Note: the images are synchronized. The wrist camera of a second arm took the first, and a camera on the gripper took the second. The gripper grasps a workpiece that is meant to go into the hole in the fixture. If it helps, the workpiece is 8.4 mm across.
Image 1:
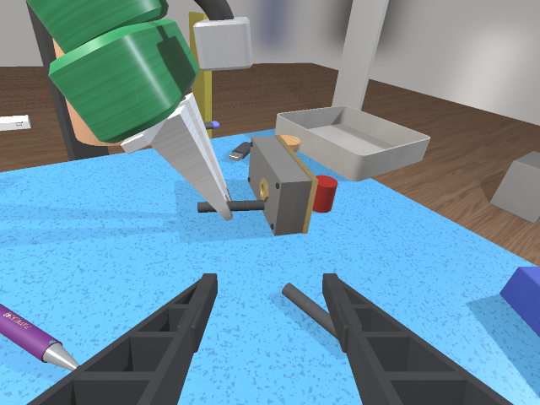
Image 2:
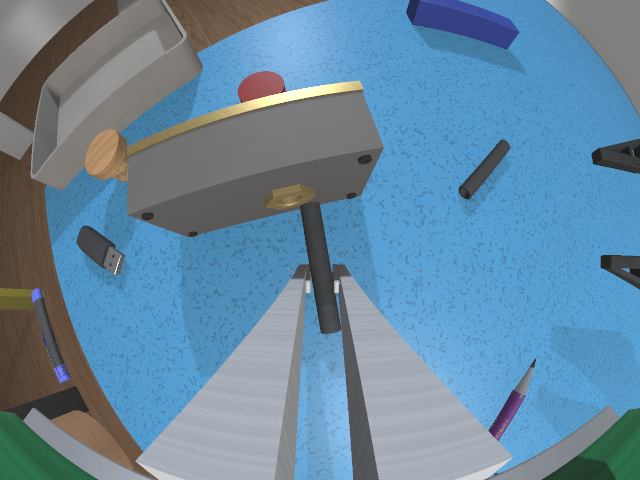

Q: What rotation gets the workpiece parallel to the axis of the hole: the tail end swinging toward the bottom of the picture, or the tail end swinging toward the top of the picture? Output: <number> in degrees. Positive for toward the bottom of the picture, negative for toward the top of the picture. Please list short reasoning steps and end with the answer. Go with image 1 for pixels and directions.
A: Tip at [263, 205]
50 mm back along its center line: [201, 207]
If it were straight, that would be at [201, 210]
The difference has a component of 2.8 px toward the top of the picture
At about 1.28 px/mm, that's 2.8 / 1.28 = 2.2 mm
Its tail end leans asin(2.2 / 50) = 3° that way, so its tip points toward the bottom of the picture
Answer: +3
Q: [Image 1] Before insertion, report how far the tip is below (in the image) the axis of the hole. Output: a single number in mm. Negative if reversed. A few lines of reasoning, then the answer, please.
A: Tip at [263, 205], hole at [262, 190]
Gap along the axis ≈ 0.4 mm
Pushed straight in, it lands at [263, 205]
Its miss has a component of 14.6 px toward the bottom of the picture
Scale that way ≈ 1.21 px/mm
Offset = 14.6 / 1.21 = 12.1 mm
Answer: +12.1
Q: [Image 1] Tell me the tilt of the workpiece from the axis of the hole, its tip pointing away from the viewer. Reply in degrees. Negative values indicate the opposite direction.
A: -3
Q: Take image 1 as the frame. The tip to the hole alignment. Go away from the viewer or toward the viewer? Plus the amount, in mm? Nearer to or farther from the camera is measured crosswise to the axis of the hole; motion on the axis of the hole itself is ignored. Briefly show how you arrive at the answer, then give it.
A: Image 1: tip at [263, 205], hole at [262, 190]
Image 2: tip at [309, 205], hole at [290, 201]
Let g be the gap along the axis, d the offset away from image 1's camera, and s the offset downward in image 1
s ≈ 12.1 mm
In image 1 it looks 0.1 mm out along the axis: 0.96 g + 0.28 d - 0.01 s = 0.1
In image 2 it looks 7.8 mm across the axis (right is positive): -0.81 d + 0.58 s = 7.8
Solving: g = 0.5 mm, d = -1.0 mm
Answer: Away, 1.0 mm
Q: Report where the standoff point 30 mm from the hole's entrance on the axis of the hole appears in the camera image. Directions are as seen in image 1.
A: [226, 192]
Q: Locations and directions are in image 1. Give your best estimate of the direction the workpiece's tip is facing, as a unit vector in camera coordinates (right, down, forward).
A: [0.97, -0.03, 0.25]
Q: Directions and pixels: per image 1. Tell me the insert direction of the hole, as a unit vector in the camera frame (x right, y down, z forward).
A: [0.95, -0.08, 0.30]
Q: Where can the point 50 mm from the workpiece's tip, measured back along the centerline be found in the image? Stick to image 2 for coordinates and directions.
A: [329, 324]
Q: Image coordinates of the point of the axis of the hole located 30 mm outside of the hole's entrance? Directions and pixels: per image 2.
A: [307, 278]
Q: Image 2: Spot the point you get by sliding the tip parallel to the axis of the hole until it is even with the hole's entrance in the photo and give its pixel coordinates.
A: [309, 204]
